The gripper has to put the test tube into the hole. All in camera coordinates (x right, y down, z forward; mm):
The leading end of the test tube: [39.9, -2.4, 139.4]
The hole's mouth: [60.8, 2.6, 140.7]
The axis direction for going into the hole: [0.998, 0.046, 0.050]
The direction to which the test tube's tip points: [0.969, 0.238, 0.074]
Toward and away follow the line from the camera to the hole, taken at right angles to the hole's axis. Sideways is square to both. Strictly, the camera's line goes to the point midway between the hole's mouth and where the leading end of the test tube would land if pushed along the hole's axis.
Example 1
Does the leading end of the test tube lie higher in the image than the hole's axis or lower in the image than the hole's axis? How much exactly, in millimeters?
Higher, 4 mm

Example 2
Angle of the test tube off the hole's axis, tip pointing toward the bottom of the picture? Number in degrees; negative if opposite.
11

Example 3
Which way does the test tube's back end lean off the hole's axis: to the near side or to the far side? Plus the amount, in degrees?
Near side, 1°
